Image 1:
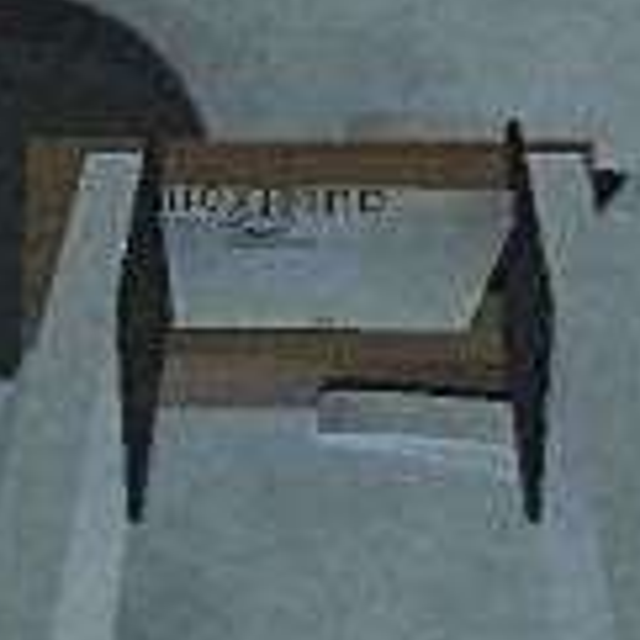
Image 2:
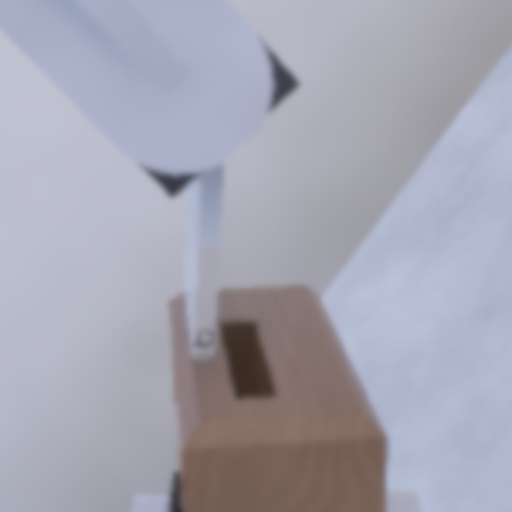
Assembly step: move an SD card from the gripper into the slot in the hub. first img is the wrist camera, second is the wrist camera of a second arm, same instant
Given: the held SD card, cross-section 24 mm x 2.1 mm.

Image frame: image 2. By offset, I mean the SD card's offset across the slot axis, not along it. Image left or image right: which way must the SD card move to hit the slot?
Image right
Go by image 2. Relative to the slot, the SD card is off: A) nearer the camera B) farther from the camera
B
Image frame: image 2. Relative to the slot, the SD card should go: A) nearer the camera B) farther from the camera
A
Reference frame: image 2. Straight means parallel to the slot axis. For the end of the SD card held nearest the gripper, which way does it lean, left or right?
right
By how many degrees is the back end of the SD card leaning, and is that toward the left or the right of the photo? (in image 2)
5°, toward the right.
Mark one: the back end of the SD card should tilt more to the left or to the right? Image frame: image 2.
left
